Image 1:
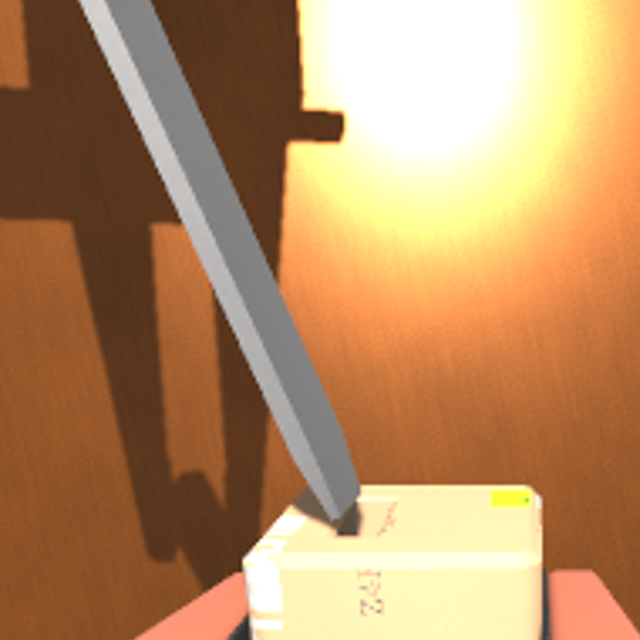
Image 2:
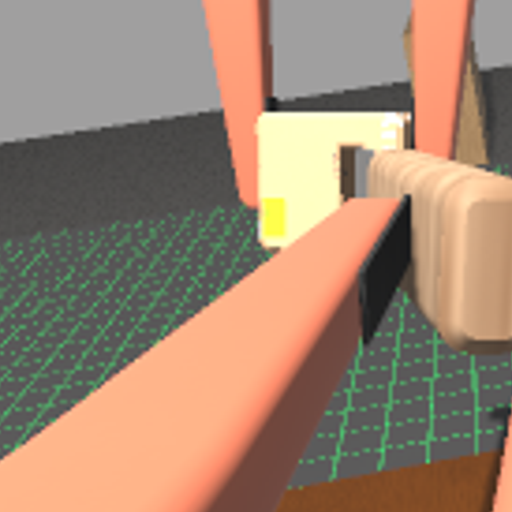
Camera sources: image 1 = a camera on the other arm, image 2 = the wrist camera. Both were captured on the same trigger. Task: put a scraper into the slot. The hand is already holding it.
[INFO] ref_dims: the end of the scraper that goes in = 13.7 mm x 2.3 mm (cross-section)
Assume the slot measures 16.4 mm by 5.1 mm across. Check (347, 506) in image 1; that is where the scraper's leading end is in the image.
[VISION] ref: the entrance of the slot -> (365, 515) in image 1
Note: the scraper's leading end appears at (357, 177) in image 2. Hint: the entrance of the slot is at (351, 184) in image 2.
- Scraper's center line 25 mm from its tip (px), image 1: (254, 302)
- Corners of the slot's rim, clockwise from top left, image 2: (339, 146), (362, 146), (363, 221), (340, 221)
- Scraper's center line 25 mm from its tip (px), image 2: (370, 186)
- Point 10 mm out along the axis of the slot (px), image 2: (338, 186)
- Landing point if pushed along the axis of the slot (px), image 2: (359, 177)
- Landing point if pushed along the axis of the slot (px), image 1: (348, 518)
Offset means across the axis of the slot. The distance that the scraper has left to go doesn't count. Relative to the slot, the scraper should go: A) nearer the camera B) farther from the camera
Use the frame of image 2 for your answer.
B
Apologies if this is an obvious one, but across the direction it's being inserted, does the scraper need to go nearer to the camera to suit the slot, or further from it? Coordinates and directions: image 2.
further
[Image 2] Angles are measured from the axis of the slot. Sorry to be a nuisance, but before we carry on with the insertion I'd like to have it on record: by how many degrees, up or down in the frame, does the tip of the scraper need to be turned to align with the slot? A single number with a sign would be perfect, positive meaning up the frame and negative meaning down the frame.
-4.8°
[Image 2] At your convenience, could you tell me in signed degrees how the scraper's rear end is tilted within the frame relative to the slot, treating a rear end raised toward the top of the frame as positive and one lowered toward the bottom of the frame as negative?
-4.8°
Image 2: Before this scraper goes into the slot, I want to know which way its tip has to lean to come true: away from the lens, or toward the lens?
Toward the lens
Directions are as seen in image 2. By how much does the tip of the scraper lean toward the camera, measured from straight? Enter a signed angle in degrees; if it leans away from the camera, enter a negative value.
-20.5°
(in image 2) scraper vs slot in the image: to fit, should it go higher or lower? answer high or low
low
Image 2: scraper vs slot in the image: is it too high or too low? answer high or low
high
